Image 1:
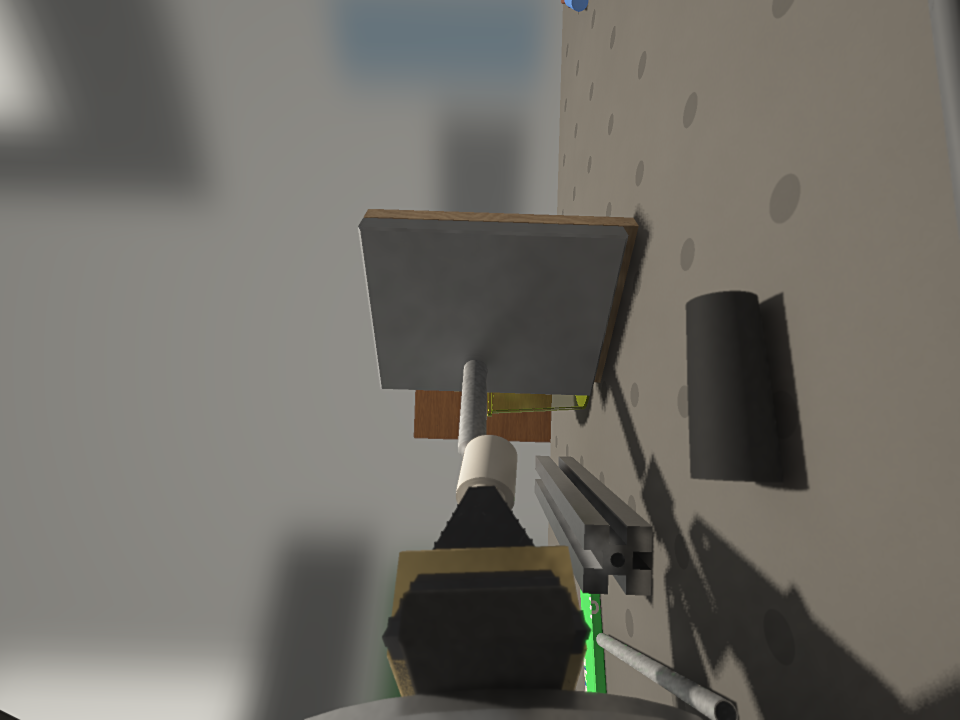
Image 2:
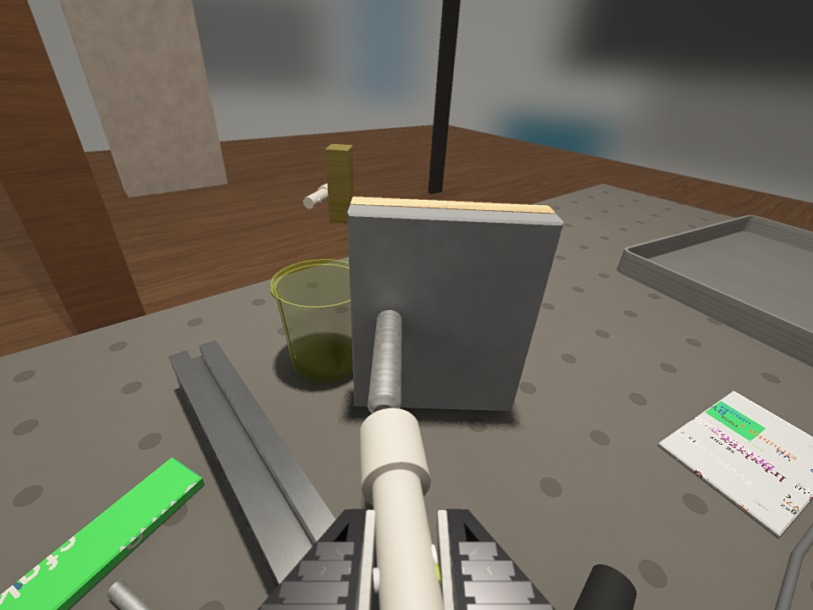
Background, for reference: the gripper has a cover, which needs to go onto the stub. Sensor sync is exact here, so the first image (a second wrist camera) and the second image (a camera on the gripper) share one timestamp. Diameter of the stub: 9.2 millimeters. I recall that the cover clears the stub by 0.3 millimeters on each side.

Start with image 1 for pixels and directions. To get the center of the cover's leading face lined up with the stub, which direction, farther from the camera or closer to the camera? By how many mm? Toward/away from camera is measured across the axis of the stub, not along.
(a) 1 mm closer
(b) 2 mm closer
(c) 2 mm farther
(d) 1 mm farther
c
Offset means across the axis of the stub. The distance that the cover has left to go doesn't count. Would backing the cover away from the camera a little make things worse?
No
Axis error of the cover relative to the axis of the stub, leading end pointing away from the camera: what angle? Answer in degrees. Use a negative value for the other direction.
7
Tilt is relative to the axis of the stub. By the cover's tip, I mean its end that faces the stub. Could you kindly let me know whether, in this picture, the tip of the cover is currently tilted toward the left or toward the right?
The tip is tilted toward the right.
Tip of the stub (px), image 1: (471, 454)
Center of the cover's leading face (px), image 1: (491, 455)
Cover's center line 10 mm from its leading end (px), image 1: (487, 477)
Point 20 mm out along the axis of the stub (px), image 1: (469, 509)
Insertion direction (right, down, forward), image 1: [0.02, -0.61, 0.79]
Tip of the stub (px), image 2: (383, 411)
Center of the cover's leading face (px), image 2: (389, 430)
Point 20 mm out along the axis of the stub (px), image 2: (379, 477)
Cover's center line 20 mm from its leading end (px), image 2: (397, 493)
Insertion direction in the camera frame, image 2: [0.00, -0.54, 0.84]
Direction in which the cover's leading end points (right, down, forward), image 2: [-0.13, -0.46, 0.88]
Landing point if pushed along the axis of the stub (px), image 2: (389, 426)
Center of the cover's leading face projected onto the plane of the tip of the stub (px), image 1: (491, 451)
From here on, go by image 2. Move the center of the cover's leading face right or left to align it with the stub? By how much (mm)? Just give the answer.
2 mm left
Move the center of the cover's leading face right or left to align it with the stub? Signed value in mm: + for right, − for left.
-2
